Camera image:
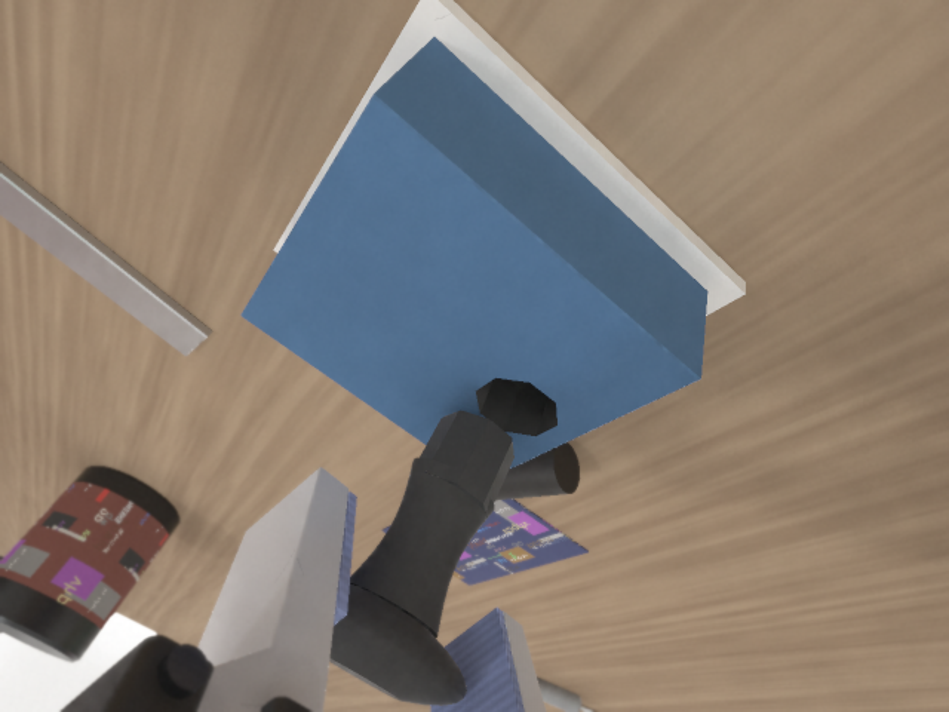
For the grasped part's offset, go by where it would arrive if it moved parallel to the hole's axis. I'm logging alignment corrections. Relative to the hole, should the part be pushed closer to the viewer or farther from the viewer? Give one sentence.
It should be pushed closer to the viewer.
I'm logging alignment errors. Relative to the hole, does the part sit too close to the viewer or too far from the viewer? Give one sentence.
It sits too far from the viewer.
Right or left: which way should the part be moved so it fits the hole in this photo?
right
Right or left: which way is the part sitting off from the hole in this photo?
left
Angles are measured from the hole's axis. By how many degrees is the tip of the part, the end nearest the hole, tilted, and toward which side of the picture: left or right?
5° to the right
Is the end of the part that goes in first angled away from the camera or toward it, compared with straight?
toward
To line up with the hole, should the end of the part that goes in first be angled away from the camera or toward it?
away
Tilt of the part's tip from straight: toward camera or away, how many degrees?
Toward, 7°
